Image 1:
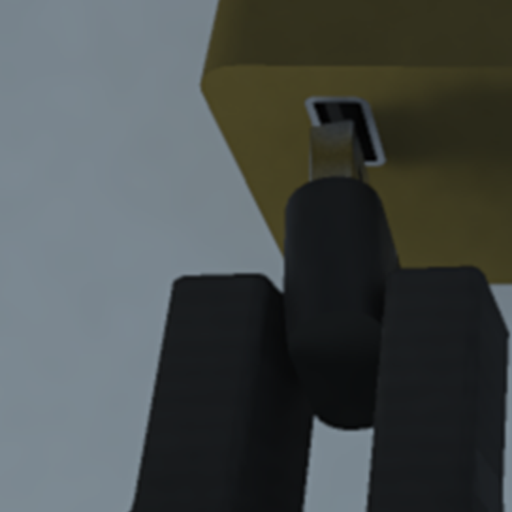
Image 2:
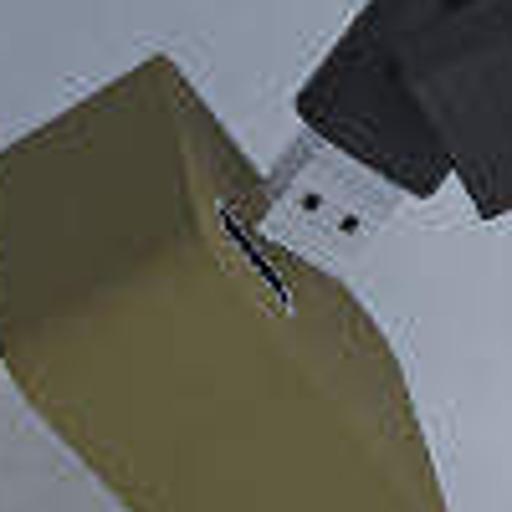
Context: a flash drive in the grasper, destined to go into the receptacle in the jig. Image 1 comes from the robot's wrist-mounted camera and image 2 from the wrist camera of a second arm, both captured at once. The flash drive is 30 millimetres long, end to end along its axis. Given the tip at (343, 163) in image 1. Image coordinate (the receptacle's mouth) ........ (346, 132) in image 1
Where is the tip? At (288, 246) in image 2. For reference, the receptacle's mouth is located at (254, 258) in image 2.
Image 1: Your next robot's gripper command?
Swing the flash drive's tail end 5.7 degrees left and 20.3 degrees away from the camera, pivoting on its tip. Twist it 4.0 degrees clockwise, as seen from its tail end. Move the flash drive 1 mm towards the camera. Then push it straight in.
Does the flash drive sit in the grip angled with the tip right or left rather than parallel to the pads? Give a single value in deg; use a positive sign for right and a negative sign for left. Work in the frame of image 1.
-11.8
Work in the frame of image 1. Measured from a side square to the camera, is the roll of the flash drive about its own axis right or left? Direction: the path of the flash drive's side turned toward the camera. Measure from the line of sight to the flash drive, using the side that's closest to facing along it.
Left
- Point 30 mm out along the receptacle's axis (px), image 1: (311, 394)
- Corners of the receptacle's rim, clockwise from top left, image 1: (311, 100), (360, 101), (378, 162), (333, 162)
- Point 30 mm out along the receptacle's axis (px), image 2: (508, 105)
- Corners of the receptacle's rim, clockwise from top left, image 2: (217, 202), (283, 284), (291, 312), (225, 230)
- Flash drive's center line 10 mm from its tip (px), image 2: (348, 169)
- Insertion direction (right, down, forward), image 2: [-0.85, 0.50, 0.14]
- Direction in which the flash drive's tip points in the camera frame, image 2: [-0.61, 0.77, 0.19]
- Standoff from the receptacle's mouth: 3 mm
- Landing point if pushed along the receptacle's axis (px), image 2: (259, 264)
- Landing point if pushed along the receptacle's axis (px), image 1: (347, 136)
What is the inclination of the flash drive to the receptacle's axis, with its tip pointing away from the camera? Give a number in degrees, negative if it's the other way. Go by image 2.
1.6
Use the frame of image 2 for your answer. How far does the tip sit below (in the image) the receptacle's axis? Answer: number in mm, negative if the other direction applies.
1
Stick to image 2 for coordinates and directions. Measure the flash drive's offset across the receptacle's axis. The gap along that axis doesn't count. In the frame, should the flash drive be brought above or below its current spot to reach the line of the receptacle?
Above
